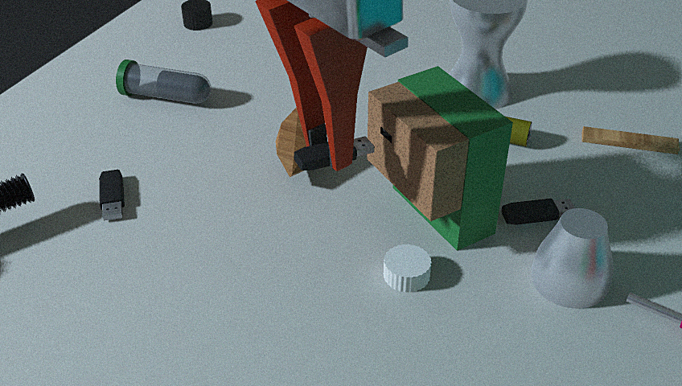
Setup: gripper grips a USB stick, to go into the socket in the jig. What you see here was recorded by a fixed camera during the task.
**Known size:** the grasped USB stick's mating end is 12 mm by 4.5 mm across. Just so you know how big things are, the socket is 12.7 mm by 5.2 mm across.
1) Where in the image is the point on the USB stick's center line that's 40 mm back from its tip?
(307, 158)
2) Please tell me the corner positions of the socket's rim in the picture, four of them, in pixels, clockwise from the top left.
(380, 125), (392, 136), (391, 143), (380, 133)
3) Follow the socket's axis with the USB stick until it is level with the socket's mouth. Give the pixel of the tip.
(388, 137)
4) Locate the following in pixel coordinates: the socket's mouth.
(386, 134)
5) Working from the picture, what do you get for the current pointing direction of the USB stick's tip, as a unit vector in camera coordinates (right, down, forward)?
[0.91, -0.23, 0.35]
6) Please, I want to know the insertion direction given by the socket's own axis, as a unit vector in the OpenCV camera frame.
[0.86, -0.33, 0.39]
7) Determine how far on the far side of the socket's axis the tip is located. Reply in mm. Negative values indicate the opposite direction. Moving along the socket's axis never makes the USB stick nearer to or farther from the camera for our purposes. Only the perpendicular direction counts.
-2.2
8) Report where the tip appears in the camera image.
(370, 144)
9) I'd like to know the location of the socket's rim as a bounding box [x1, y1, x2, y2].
[380, 125, 392, 143]
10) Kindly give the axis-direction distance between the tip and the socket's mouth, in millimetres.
13.2 mm
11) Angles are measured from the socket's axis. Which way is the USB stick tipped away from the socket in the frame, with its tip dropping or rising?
dropping
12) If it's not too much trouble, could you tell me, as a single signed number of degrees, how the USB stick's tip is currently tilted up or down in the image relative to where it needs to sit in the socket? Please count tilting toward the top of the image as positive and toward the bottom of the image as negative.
-6°
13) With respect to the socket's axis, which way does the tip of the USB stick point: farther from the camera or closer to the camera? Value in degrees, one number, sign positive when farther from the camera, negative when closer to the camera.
-2
